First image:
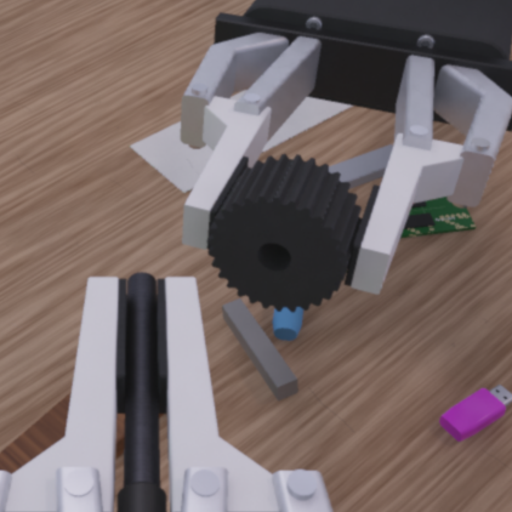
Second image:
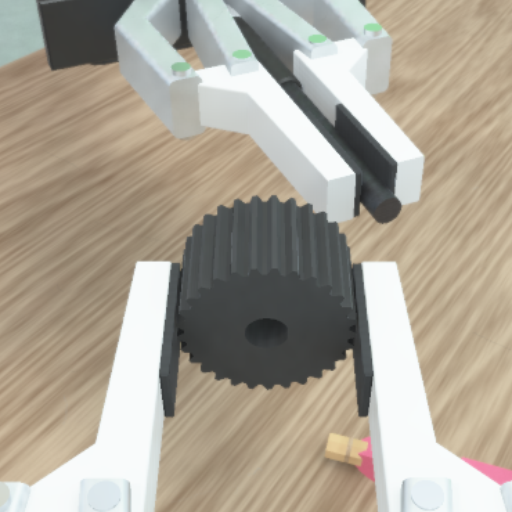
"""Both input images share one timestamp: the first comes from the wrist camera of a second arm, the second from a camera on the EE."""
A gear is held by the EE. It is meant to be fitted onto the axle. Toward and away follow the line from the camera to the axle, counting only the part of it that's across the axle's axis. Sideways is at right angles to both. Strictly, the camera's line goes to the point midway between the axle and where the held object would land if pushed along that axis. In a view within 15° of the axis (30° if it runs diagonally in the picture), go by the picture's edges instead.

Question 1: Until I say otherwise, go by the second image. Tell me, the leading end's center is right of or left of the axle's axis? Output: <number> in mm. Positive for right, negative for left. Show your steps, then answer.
Leading end at (266, 259), axle at (387, 211)
Gap along the axis ≈ 6.1 mm
Pushed straight on, it lands at (254, 240)
Its miss has a component of 124.2 px left
Scale that way ≈ 5.11 px/mm
Offset = 124.2 / 5.11 = 24.3 mm
Answer: -24.3
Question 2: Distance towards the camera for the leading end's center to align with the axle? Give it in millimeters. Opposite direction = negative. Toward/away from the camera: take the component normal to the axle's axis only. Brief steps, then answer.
The second image: leading end at (266, 259), axle at (387, 211)
The first image: leading end at (274, 257), axle at (141, 282)
Let g be the gap along the axis, d the offset away from the second image's camera, and s the offset to the right in the second image
s ≈ -24.3 mm
In the second image it looks -7.7 mm out along the axis: 0.74 g + 0.67 d + 0.06 s = -7.7
In the first image it looks 5.6 mm out along the axis: 0.7 g - 0.62 d + 0.35 s = 5.6
Solving: g = 6.0 mm, d = -16.0 mm
Answer: -16.0
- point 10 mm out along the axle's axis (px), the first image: (141, 251)
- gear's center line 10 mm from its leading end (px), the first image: (285, 231)
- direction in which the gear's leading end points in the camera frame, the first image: [-0.38, 0.59, -0.71]
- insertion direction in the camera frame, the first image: [0.00, 0.68, -0.73]
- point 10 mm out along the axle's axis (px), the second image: (412, 239)
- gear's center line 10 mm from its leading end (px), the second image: (266, 298)
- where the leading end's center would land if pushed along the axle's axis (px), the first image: (277, 276)
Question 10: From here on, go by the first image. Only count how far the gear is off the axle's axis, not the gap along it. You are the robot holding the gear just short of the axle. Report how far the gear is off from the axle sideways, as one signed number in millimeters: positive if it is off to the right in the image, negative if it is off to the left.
+29.0 mm
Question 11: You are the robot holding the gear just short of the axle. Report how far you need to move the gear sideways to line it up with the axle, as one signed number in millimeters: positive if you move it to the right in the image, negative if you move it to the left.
-29.0 mm
